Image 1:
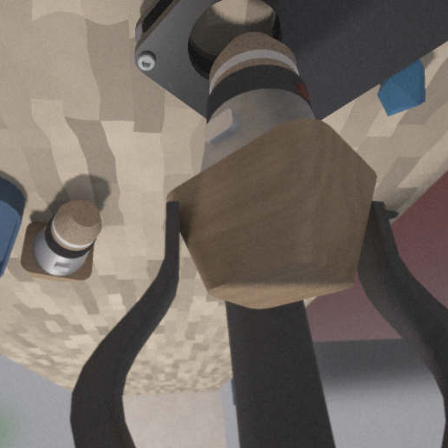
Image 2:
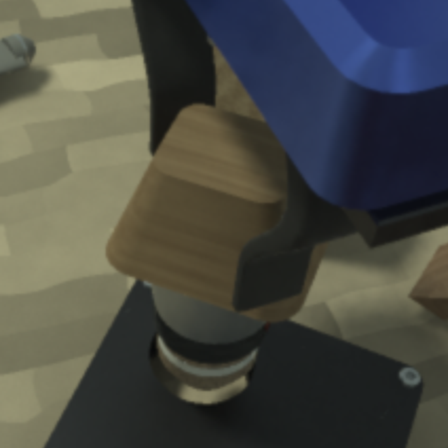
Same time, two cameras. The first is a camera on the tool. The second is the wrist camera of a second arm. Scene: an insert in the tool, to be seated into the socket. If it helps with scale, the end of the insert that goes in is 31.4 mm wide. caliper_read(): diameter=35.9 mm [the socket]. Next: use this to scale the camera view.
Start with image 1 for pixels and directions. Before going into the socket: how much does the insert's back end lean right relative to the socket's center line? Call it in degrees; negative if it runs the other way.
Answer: -3
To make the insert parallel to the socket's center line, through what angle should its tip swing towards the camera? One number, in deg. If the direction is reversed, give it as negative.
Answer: -1
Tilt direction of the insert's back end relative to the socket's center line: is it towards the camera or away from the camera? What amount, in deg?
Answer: 1° away
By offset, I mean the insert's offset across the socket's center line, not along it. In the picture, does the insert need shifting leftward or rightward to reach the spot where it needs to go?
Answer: It needs shifting leftward.
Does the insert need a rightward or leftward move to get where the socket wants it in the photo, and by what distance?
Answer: Leftward, 5 mm
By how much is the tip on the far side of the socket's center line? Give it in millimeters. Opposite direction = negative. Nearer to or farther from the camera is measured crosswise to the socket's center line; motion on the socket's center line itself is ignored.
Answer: 3
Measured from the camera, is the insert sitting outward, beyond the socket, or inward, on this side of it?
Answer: Outward
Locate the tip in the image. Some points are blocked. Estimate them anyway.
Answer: [249, 57]
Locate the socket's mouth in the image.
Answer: [234, 45]
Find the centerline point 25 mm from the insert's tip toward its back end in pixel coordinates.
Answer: [255, 105]
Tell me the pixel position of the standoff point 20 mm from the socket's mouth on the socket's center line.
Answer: [241, 80]
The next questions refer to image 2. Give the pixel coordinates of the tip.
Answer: [205, 363]
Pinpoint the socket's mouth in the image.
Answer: [202, 356]
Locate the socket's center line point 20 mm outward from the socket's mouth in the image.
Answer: [209, 322]
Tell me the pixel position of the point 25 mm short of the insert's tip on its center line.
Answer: [210, 318]
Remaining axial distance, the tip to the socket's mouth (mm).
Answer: 5 mm
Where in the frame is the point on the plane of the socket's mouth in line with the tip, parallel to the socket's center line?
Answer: [203, 371]
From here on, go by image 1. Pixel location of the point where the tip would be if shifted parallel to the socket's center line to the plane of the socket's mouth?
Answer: [248, 49]
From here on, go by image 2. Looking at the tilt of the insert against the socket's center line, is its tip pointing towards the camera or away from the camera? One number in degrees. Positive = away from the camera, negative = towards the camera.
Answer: -1
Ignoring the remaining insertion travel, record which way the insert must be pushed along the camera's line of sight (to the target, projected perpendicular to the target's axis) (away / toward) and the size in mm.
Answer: Away, 6 mm
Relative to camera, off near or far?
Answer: Near
